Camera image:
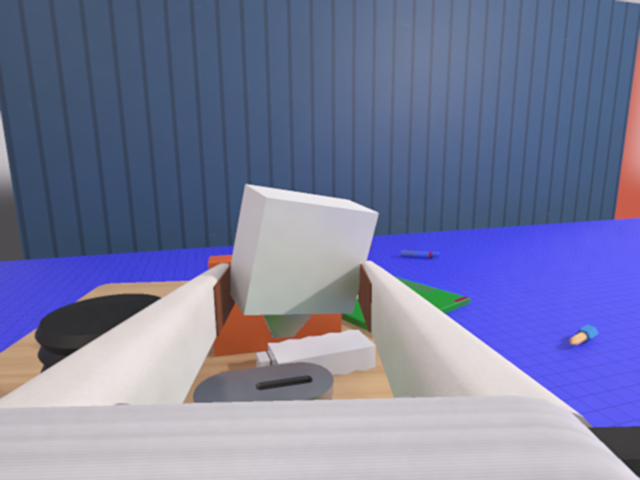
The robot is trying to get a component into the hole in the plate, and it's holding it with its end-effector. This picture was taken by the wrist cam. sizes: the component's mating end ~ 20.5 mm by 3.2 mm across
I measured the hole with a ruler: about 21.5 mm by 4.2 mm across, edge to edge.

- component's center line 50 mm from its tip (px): [309, 216]

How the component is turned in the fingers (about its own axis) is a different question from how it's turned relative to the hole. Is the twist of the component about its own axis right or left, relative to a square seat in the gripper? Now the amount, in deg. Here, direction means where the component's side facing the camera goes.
right, 27°
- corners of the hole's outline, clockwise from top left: [257, 383], [308, 376], [311, 381], [258, 389]
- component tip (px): [282, 336]

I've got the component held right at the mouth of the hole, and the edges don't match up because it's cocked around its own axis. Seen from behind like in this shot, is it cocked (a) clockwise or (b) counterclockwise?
b

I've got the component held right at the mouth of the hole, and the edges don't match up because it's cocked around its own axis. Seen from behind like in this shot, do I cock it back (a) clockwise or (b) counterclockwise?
a
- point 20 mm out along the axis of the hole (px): [283, 337]
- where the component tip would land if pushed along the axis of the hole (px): [284, 382]
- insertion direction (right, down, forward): [0.01, 0.98, 0.20]

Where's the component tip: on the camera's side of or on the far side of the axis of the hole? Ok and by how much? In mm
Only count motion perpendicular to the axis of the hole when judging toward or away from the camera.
camera's side, 0.1 mm
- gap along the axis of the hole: 20.3 mm

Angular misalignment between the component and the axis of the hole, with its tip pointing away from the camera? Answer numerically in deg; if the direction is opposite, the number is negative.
3

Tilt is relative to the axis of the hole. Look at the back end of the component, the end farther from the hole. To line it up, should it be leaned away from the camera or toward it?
Away

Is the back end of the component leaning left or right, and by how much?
Right, 13°

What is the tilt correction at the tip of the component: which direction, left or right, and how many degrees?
Right, 13°
